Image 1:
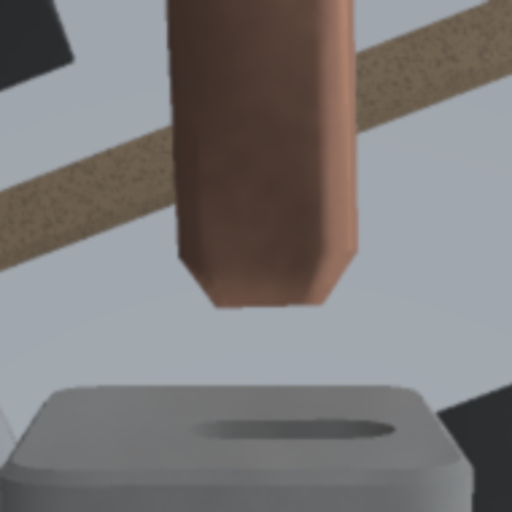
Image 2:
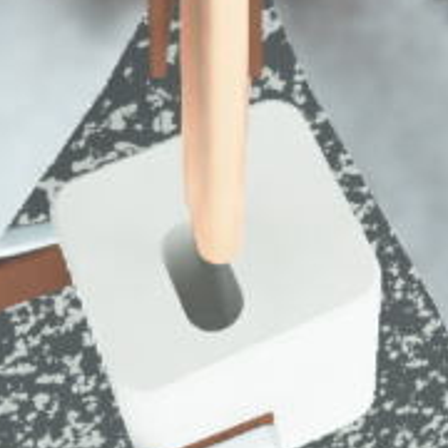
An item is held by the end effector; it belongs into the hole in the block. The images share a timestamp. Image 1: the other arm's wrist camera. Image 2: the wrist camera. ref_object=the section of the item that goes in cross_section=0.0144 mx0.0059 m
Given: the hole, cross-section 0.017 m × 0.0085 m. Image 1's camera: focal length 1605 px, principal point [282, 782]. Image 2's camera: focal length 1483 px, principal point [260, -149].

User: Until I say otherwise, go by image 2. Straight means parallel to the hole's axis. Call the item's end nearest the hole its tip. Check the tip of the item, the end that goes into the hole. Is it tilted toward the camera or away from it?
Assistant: Toward the camera
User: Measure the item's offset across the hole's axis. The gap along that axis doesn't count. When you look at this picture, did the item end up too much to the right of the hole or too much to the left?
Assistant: right
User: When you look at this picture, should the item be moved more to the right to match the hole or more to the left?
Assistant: left
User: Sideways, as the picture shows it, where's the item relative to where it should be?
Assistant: Too far right
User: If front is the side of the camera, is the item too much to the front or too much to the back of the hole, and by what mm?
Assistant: Too much to the back, 2.3 mm.
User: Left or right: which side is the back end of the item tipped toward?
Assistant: Right
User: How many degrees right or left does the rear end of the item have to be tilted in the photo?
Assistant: 5° left.
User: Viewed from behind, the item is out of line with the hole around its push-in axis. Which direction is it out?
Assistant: Clockwise
